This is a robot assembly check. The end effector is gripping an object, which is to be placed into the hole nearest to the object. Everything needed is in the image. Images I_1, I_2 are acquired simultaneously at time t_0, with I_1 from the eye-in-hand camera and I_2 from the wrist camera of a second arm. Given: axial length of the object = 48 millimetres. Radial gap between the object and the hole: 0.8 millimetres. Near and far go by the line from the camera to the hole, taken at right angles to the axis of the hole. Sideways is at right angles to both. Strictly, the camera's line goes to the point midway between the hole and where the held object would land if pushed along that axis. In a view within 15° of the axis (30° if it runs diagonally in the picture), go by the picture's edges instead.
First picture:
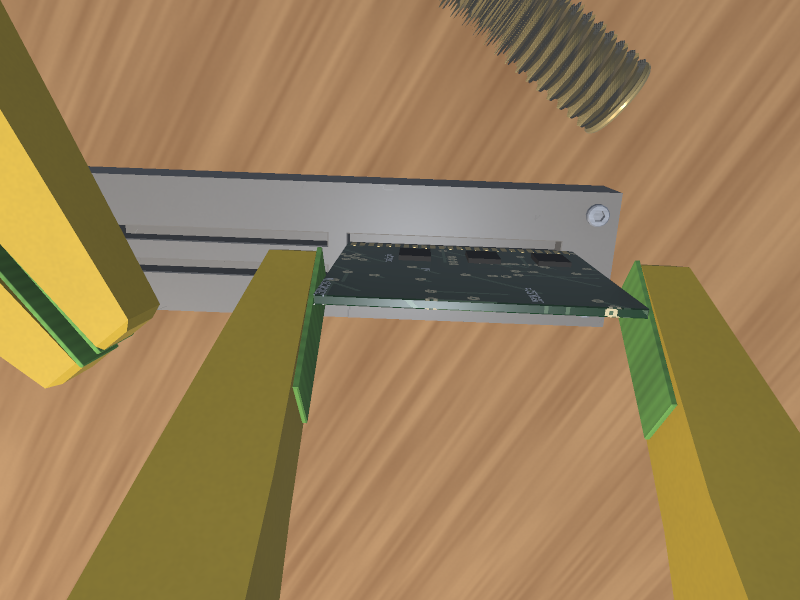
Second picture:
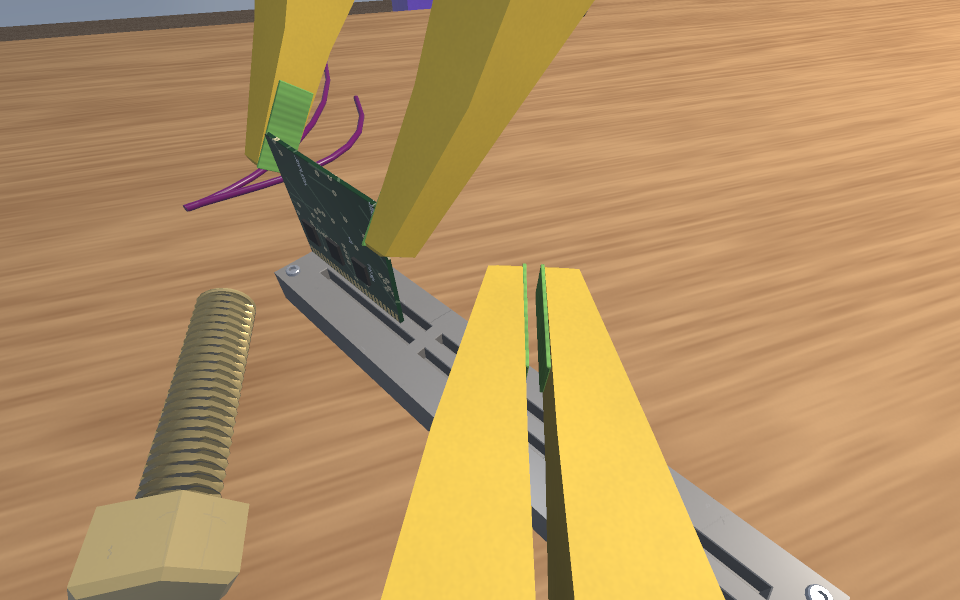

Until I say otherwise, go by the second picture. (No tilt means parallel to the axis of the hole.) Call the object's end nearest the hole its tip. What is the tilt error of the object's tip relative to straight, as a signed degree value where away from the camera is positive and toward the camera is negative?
+1.9°

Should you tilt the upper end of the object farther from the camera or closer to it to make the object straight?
farther

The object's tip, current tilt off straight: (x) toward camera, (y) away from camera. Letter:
y

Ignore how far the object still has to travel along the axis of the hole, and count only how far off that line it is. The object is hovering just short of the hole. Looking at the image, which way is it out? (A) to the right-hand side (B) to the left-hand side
B

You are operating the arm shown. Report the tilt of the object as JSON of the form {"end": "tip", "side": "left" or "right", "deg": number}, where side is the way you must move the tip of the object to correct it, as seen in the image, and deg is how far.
{"end": "tip", "side": "left", "deg": 1.8}

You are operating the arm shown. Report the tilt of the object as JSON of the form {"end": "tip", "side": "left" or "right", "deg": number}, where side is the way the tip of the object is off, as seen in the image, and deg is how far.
{"end": "tip", "side": "right", "deg": 1.8}

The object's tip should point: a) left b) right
a
